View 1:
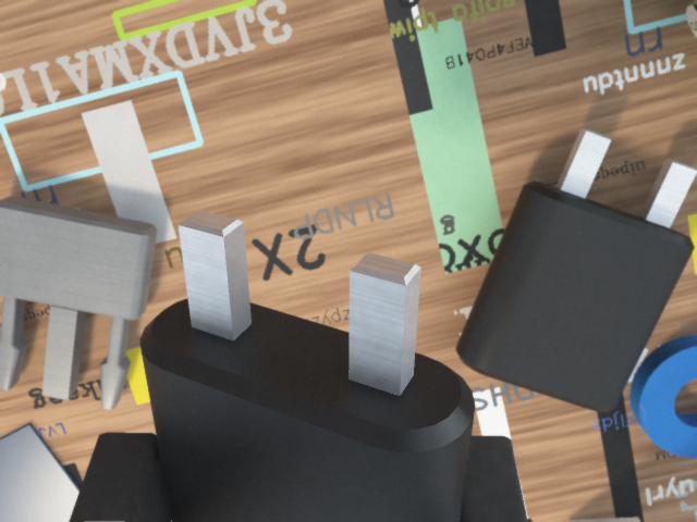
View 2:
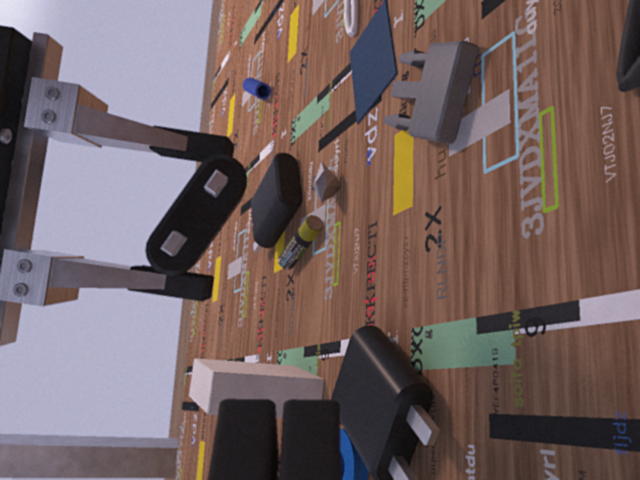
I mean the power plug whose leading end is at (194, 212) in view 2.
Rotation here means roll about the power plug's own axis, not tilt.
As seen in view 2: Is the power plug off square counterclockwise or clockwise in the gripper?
clockwise
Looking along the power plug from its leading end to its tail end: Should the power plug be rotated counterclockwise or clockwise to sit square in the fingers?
counterclockwise
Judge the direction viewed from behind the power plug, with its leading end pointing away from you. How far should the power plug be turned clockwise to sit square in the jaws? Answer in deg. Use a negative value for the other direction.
26
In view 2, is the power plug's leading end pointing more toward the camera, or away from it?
toward
